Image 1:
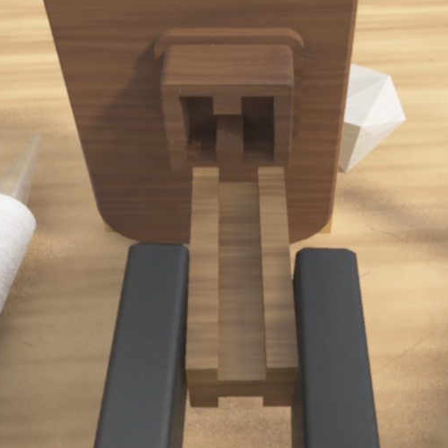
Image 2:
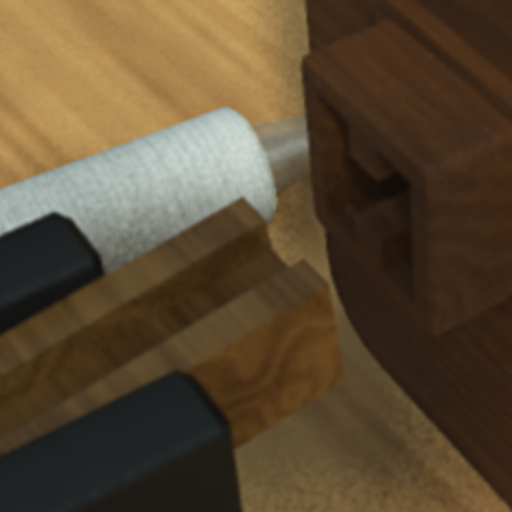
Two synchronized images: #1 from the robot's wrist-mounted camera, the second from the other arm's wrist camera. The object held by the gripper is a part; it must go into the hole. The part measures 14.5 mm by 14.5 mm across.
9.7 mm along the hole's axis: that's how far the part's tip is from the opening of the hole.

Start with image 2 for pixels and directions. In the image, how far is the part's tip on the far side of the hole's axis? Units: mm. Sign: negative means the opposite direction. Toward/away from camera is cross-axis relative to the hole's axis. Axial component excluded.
+3

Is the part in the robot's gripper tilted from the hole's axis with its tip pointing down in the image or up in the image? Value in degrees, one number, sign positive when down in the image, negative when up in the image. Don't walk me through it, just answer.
-5

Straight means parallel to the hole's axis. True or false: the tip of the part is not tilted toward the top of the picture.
False

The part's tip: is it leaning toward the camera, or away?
toward

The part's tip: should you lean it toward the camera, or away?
away

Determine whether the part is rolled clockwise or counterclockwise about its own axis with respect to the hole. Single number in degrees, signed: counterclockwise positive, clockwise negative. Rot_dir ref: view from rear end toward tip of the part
-2
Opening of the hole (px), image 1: (228, 131)
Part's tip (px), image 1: (237, 193)
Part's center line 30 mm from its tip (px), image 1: (241, 371)
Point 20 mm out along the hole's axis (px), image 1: (223, 223)
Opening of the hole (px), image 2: (365, 198)
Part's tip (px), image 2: (294, 288)
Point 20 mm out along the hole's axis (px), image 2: (185, 284)
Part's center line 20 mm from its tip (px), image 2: (117, 396)
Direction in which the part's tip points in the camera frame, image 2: [0.80, -0.50, 0.32]
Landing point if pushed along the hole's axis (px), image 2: (378, 247)
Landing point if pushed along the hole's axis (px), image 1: (239, 151)
